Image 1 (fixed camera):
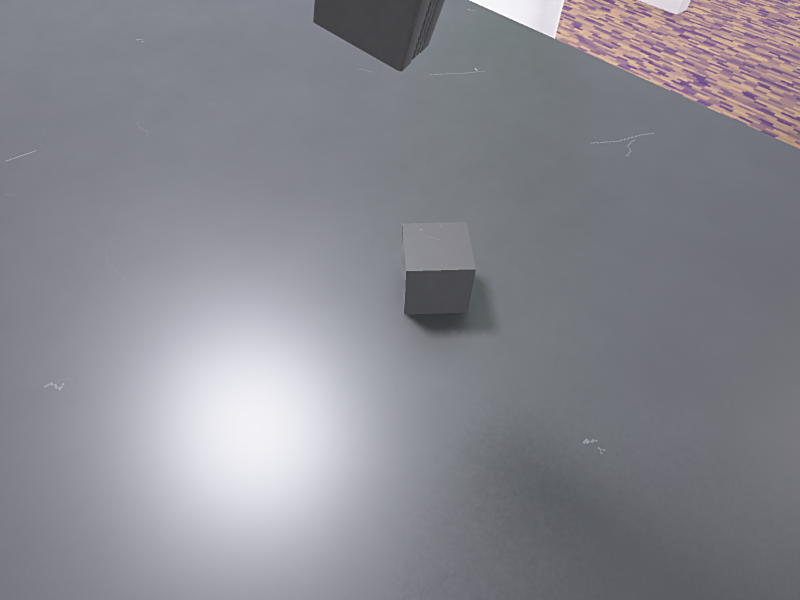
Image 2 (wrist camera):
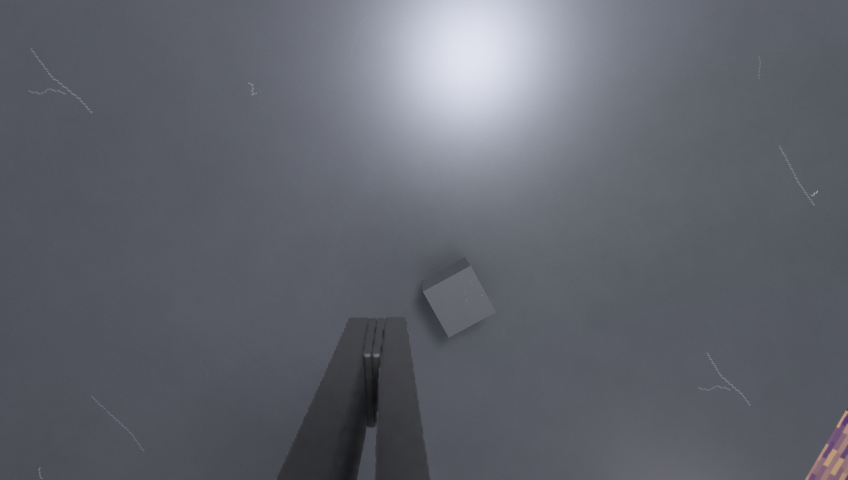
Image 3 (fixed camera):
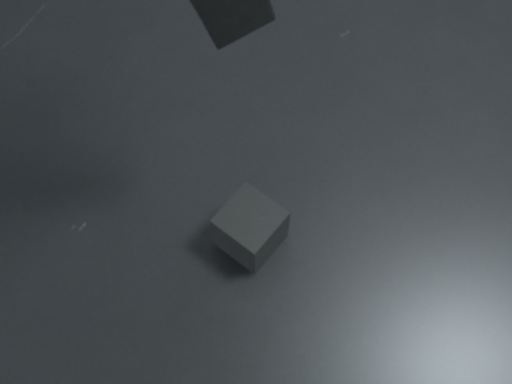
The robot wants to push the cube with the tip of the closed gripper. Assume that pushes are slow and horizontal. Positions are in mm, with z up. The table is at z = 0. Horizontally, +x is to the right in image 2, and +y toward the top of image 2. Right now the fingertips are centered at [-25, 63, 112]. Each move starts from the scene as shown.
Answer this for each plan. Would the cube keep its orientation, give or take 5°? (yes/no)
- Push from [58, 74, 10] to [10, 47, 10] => no
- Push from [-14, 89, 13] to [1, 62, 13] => yes
